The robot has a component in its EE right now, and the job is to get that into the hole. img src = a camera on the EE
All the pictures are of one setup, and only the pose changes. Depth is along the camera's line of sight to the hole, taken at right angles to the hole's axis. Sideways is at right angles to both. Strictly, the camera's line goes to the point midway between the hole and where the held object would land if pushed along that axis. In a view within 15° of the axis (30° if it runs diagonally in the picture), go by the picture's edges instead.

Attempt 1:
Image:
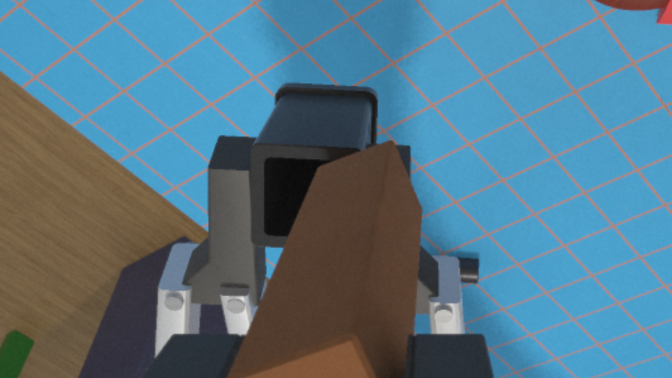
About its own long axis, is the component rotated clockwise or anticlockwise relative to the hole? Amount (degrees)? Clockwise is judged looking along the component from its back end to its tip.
25.2 deg anticlockwise
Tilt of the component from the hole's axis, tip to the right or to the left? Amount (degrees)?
2.1 deg right
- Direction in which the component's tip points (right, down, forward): [0.02, -0.31, 0.95]

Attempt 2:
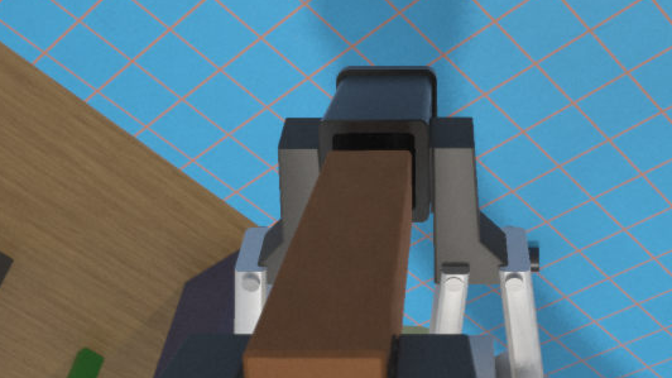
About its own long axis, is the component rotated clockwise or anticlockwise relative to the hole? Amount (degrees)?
0.0 deg
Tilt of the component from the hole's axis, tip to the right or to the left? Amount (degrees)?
0.0 deg
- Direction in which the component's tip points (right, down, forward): [0.02, -0.31, 0.95]

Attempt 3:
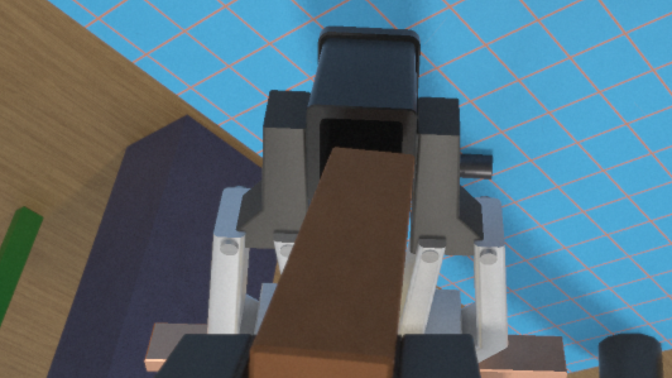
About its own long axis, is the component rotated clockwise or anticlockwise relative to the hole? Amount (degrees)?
2.1 deg clockwise
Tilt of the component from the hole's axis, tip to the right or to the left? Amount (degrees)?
3.3 deg right
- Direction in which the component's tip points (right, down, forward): [0.02, -0.31, 0.95]

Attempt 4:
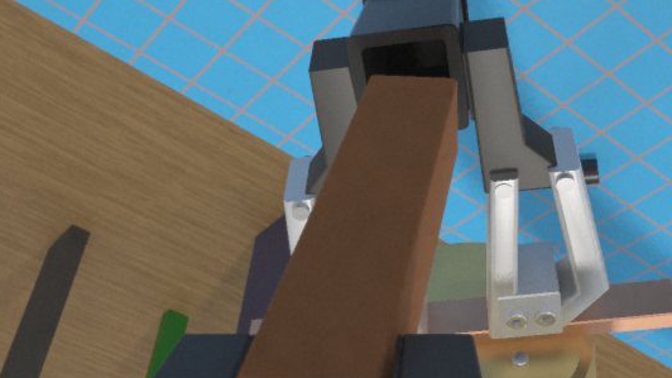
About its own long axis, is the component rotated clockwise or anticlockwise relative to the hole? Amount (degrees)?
7.2 deg clockwise
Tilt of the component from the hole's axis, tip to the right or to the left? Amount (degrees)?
4.2 deg right
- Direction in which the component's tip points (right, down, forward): [0.14, -0.52, 0.84]

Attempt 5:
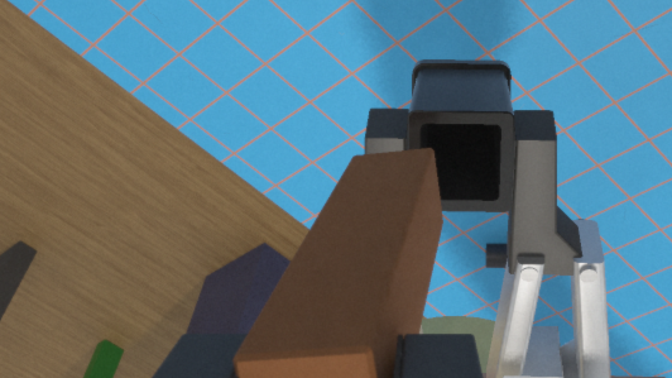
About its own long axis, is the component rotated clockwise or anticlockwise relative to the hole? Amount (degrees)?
7.6 deg anticlockwise
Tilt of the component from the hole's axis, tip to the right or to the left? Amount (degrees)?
3.3 deg right
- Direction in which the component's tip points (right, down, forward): [0.09, -0.30, 0.95]

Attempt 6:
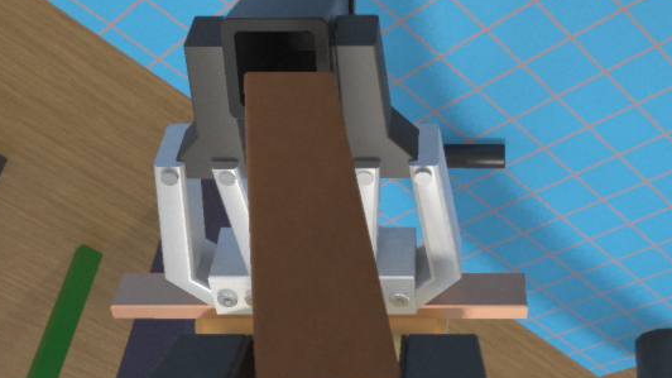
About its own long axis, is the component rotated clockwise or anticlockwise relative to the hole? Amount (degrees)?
5.2 deg clockwise
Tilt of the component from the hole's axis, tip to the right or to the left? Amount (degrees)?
14.5 deg left
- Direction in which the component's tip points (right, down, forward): [-0.19, -0.54, 0.82]

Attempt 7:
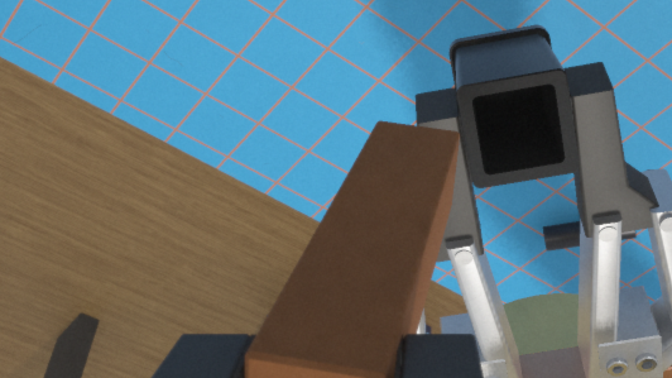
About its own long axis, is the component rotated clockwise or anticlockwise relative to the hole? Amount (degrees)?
16.3 deg clockwise
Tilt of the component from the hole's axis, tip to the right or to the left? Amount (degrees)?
7.5 deg right
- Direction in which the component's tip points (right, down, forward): [0.14, -0.38, 0.91]

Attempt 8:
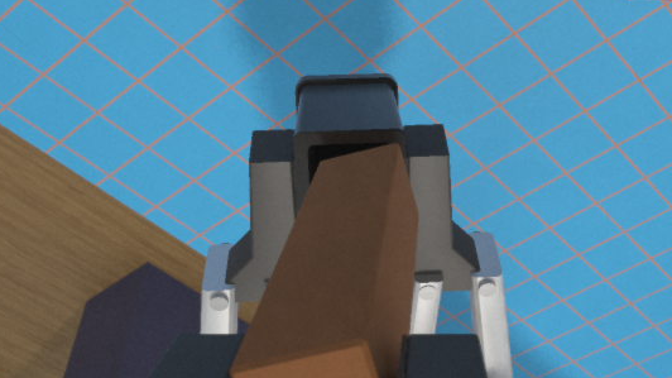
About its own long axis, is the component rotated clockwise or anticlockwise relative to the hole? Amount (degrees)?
13.9 deg anticlockwise
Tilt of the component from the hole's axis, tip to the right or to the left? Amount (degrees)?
6.7 deg right
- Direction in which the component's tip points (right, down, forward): [0.02, -0.31, 0.95]
